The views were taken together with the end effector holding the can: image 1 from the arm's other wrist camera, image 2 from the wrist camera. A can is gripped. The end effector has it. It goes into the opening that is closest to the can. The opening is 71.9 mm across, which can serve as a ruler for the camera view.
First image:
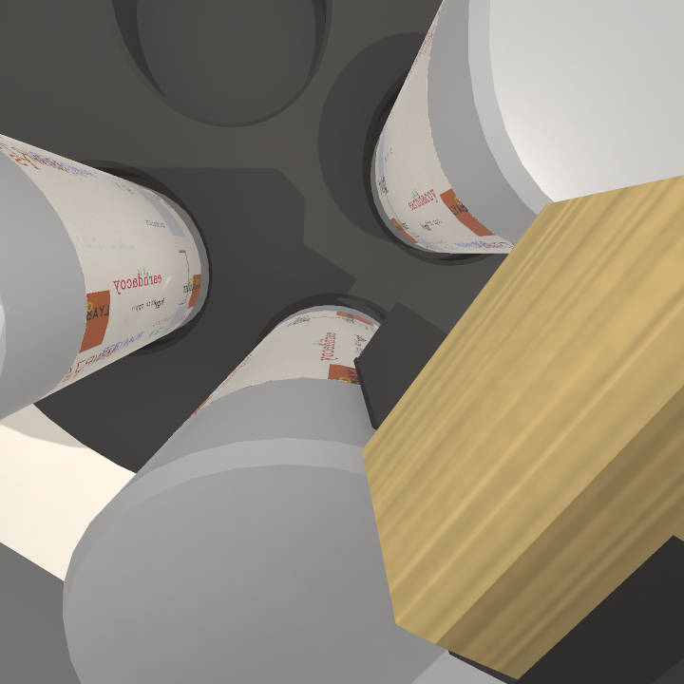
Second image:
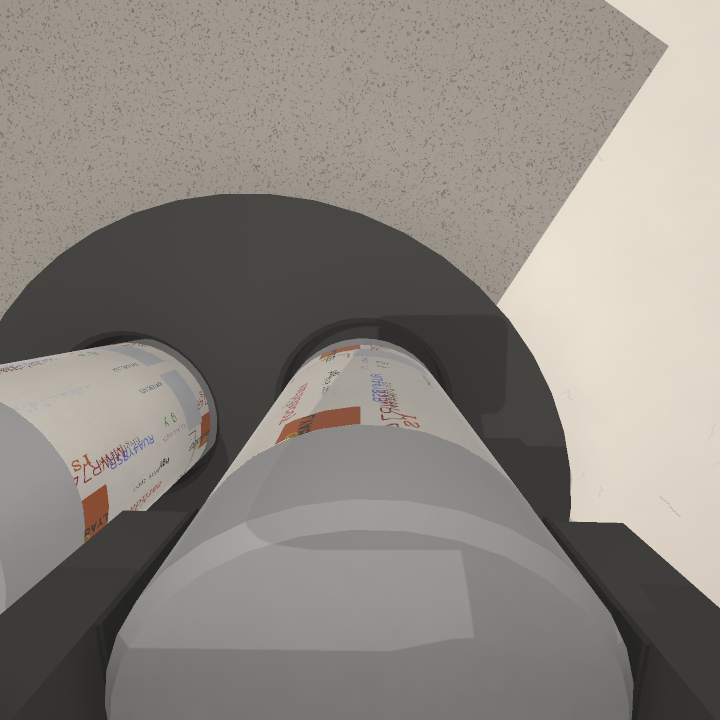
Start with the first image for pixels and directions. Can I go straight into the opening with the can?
Not yet. Tilt the can's tail end 3° right, pivoting on its leading end. Then push it straight in.
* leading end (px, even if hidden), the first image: x=330, y=378
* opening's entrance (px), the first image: x=333, y=377
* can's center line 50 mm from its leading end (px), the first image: x=322, y=441
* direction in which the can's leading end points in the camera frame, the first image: [0.01, -0.26, 0.96]
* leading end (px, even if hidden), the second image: x=363, y=415
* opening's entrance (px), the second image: x=363, y=408
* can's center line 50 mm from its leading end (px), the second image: x=364, y=487
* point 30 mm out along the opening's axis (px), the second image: x=361, y=436
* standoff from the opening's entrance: 4 mm
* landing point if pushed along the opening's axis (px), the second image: x=363, y=412
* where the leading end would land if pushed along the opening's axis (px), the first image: x=329, y=375
